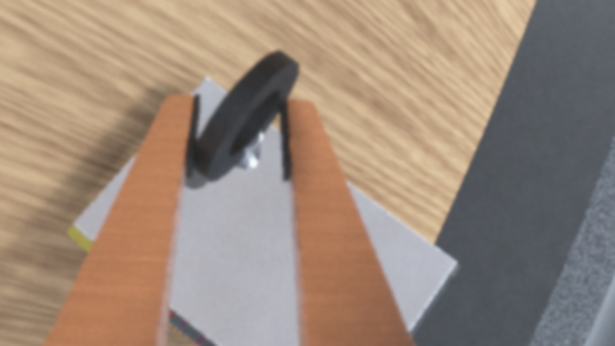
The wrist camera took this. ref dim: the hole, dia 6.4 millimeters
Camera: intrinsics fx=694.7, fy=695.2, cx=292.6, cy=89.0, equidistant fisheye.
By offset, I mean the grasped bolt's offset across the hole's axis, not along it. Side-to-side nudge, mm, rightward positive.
-10 mm
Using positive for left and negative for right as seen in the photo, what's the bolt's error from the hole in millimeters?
-10 mm
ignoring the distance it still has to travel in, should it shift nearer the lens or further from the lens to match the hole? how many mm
further from the lens, 1 mm
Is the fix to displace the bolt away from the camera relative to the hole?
Yes
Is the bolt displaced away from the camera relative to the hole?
No
